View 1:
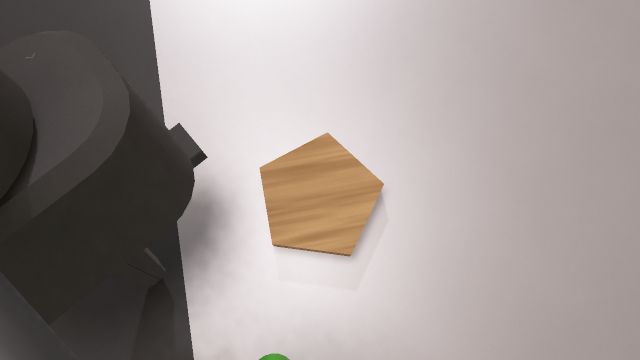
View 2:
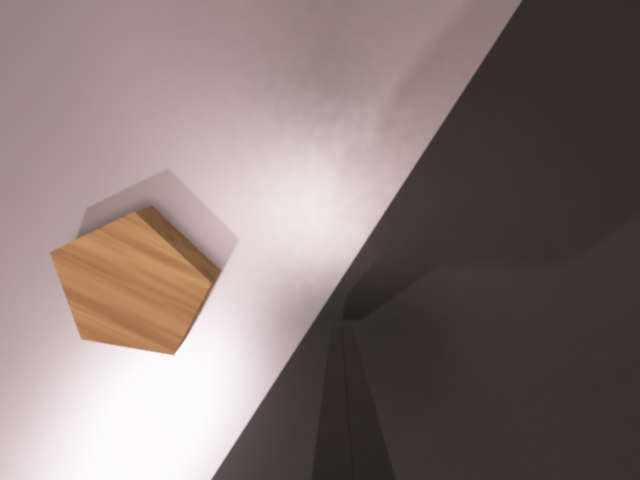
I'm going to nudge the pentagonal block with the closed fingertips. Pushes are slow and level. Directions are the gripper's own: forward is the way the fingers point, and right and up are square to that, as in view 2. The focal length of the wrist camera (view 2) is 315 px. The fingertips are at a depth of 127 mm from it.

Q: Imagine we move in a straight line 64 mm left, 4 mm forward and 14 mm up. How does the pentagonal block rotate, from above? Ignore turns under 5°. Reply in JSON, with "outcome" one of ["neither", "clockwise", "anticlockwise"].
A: {"outcome": "neither"}
